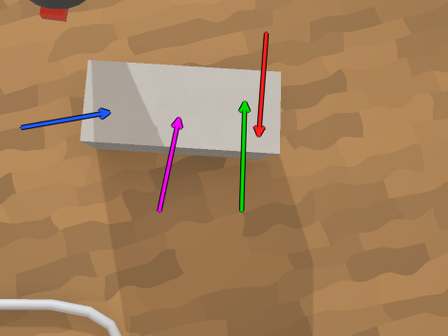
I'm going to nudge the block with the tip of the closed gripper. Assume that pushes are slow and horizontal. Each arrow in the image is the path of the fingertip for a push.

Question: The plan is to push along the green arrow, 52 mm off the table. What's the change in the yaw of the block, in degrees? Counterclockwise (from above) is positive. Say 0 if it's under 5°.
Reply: 27
